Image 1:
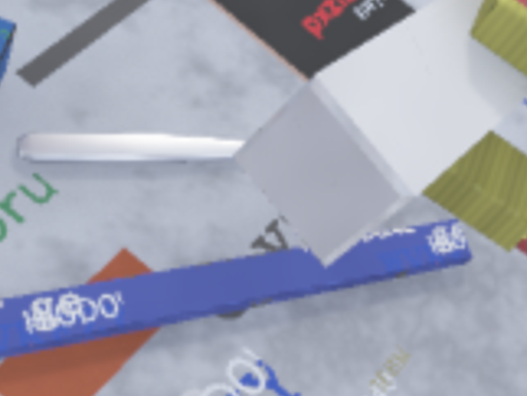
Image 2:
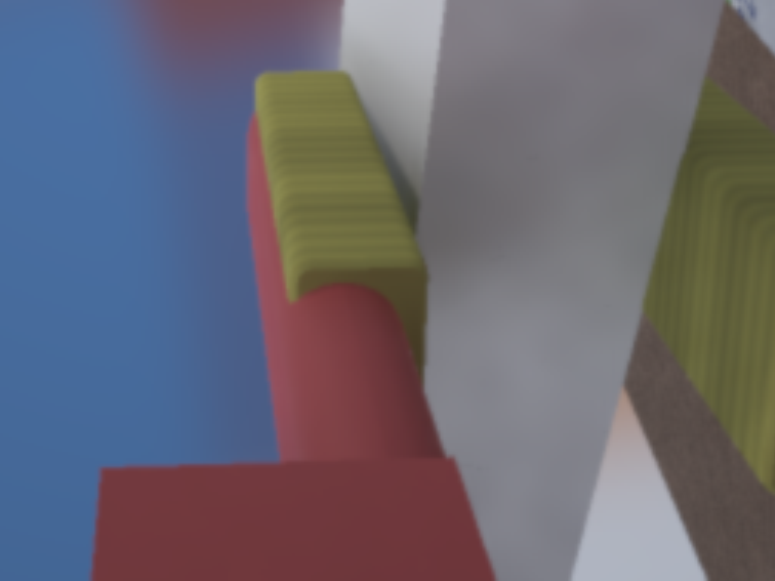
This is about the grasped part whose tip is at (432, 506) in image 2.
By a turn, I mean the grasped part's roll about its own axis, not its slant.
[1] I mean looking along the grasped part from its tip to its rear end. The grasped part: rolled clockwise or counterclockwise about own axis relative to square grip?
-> Clockwise

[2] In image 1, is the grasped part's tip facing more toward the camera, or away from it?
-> Toward

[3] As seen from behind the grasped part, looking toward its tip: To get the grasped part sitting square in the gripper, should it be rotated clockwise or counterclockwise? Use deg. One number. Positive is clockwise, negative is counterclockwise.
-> 8

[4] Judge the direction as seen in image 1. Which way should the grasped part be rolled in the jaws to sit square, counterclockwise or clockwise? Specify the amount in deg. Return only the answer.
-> Counterclockwise, 8°

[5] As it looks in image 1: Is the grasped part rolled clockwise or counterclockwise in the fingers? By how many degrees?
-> Clockwise, 8°
